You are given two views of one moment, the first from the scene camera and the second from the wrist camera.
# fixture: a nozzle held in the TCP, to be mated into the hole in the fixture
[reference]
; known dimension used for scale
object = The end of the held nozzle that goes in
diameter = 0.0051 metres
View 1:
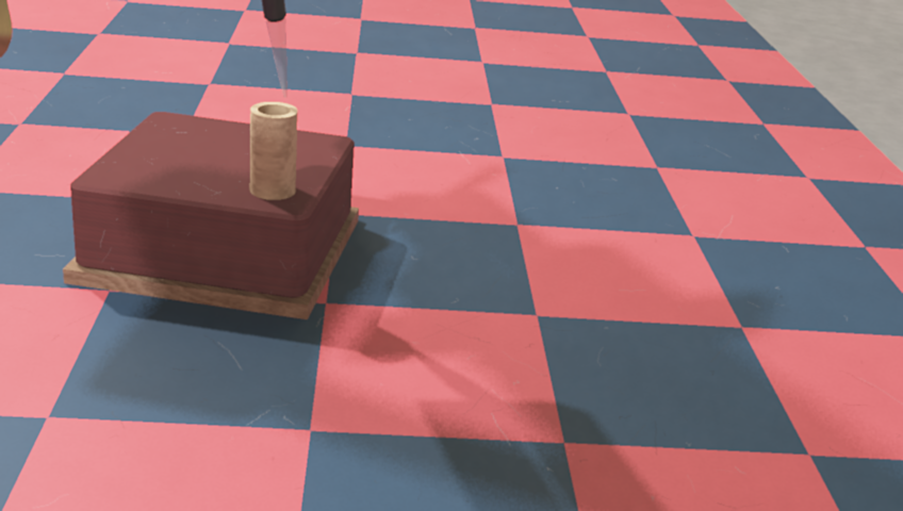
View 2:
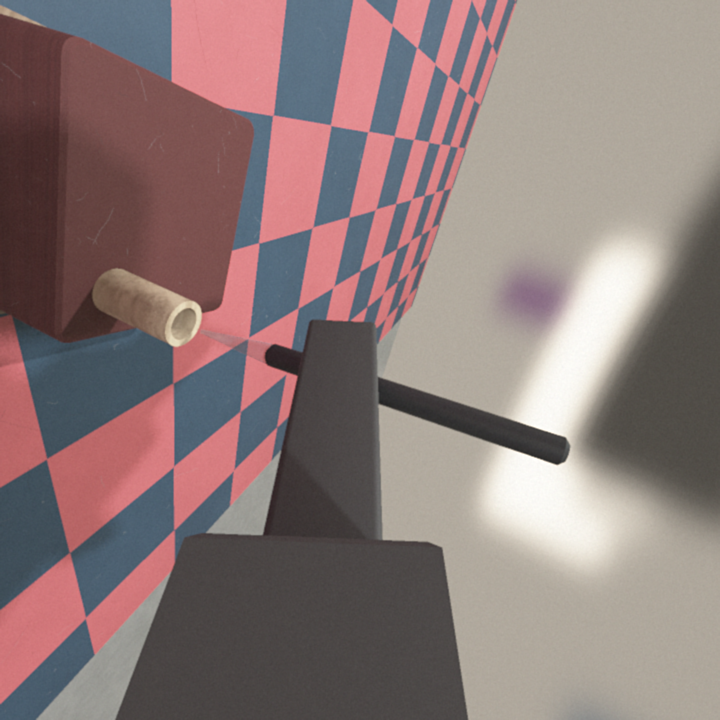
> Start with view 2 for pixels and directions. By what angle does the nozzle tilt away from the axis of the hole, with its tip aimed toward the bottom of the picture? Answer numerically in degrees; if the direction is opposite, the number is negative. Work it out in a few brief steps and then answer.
Tip at (201, 331)
50 mm back along its center line: (384, 392)
If it were straight, that would be at (379, 415)
The difference has a component of 22.2 px toward the top of the picture
At about 4.52 px/mm, that's 22.2 / 4.52 = 4.9 mm
Its back end leans asin(4.9 / 50) = 6° that way, so its tip points toward the bottom of the picture
Answer: 6

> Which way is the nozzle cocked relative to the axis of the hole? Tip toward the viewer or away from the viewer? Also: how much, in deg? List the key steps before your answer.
If it were straight, the nozzle would be seen about 56° from end-on
It's seen about 51° from end-on
Its back end leans 56 - 51 = 5° toward the viewer, so its tip points away from the viewer
Answer: 5 degrees away

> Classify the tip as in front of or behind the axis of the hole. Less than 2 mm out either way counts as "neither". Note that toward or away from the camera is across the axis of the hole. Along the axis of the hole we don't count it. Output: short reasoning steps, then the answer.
View 2: tip at (201, 331), hole at (184, 324)
View 1: tip at (285, 97), hole at (274, 109)
Let g be the gap along the axis, d the offset away from view 2's camera, and s the offset downward in view 2
s ≈ -0.2 mm
In view 2 it looks 4.4 mm out along the axis: 0.81 g + 0.59 d = 4.4
In view 1 it looks 2.8 mm across the axis (right is positive): 0.69 d + 0.72 s = 2.8
Solving: g = 2.3 mm, d = 4.3 mm
Answer: behind

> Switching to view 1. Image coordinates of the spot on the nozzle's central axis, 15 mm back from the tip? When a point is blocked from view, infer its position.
(278, 40)

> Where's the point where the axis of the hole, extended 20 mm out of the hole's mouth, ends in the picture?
(275, 33)

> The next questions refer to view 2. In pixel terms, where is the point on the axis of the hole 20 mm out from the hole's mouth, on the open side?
(252, 356)

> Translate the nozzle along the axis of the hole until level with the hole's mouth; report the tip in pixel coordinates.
(194, 328)

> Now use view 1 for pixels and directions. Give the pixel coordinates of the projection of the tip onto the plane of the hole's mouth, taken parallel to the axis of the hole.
(285, 106)
